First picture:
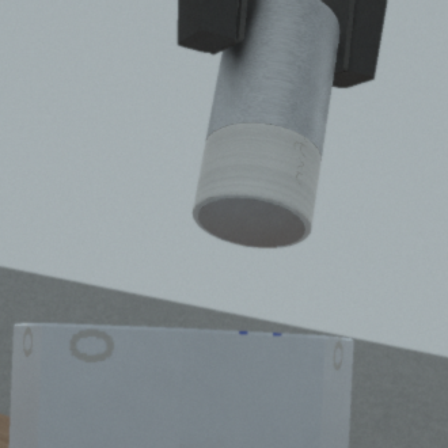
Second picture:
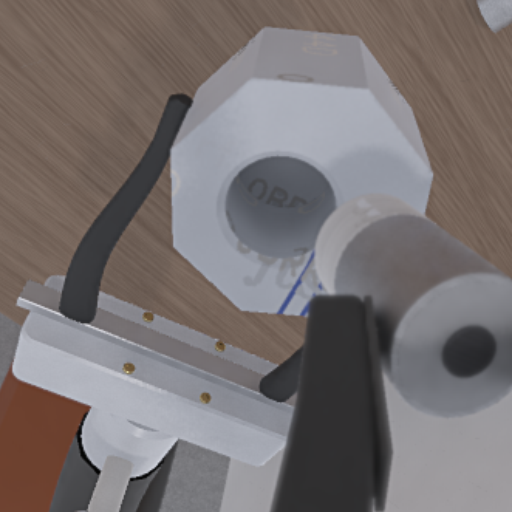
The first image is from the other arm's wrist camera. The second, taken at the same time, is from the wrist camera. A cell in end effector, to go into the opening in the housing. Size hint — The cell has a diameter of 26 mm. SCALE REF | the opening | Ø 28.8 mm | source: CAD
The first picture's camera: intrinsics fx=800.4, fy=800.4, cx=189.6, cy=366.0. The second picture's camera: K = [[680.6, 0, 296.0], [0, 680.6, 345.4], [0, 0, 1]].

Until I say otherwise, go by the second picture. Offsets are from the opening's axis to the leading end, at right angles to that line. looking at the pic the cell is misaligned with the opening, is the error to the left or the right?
to the right
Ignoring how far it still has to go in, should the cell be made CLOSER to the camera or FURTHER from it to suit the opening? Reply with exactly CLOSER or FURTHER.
FURTHER
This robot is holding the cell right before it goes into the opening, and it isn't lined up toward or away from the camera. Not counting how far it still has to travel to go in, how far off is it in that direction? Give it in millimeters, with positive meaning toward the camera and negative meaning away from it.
+2.3 mm
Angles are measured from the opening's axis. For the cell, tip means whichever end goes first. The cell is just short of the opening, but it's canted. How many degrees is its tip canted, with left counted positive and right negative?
+14°
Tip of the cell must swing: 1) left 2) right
2
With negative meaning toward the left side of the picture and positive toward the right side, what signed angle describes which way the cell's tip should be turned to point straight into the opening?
+14°
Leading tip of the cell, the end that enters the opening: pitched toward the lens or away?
Away
